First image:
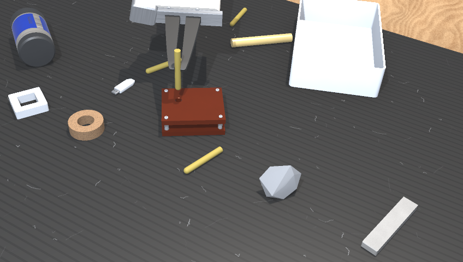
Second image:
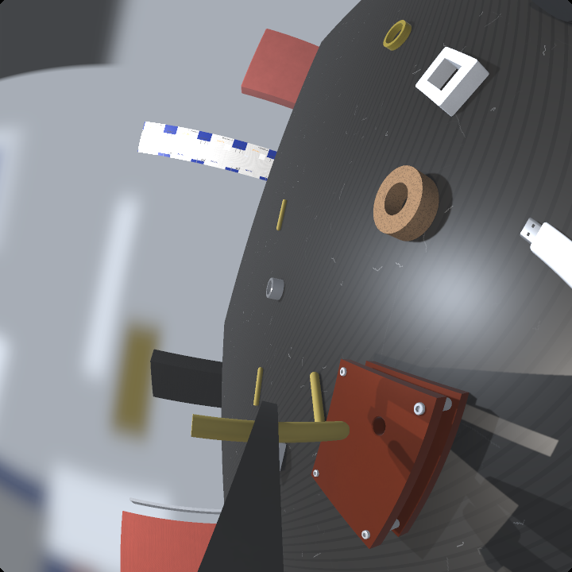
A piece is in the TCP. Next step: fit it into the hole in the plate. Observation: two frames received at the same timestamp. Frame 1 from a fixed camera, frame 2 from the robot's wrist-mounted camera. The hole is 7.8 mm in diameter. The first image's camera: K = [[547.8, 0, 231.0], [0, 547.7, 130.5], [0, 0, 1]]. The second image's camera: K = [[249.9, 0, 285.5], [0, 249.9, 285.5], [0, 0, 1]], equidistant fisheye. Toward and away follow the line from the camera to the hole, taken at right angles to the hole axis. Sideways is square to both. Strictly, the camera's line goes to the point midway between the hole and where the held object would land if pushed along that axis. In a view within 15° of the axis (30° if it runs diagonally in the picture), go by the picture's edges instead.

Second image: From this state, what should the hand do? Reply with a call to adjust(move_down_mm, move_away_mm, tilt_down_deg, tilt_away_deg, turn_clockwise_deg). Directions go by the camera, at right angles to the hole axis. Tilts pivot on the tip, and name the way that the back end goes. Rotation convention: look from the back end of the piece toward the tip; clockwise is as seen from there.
adjust(-0.1, 0.2, 0, 0, 0)
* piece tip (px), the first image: [178, 89]
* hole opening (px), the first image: [178, 99]
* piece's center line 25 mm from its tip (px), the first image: [177, 72]
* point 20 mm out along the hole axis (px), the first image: [178, 86]
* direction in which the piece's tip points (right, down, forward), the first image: [-0.05, 0.75, 0.66]
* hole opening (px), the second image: [378, 426]
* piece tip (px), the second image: [347, 429]
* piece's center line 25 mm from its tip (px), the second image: [283, 432]
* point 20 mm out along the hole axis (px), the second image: [336, 430]
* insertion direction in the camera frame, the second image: [0.93, 0.21, 0.30]
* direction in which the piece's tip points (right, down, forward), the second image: [0.93, 0.21, 0.30]
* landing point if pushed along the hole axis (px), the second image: [378, 426]
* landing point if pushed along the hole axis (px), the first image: [178, 99]
